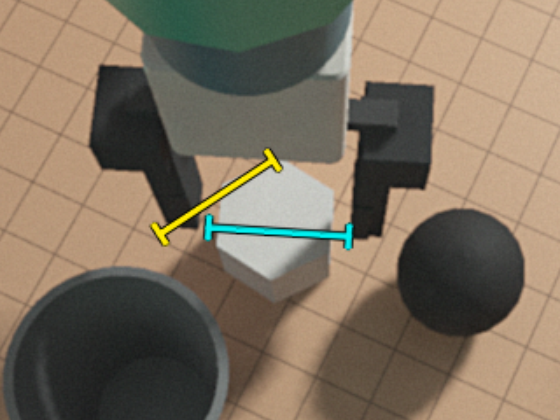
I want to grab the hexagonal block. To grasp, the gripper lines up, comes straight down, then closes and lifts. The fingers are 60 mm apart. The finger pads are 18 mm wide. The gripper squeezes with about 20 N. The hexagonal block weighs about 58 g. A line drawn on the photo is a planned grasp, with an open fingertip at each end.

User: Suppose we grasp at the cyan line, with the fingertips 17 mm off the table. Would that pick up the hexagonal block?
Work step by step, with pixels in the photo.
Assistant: Open fingertips: [208, 227] and [348, 236]
Way in: clear.
The fingers overlap it by 18 mm from their tips.
Width at the pads: 45 mm
Once gripped, the pads press on it head-on.
Weight: about 58 g
Center of mass: [277, 232], 0 mm horizontally from the middle of where it's gripped
The pads can hold that.
Answer: Yes
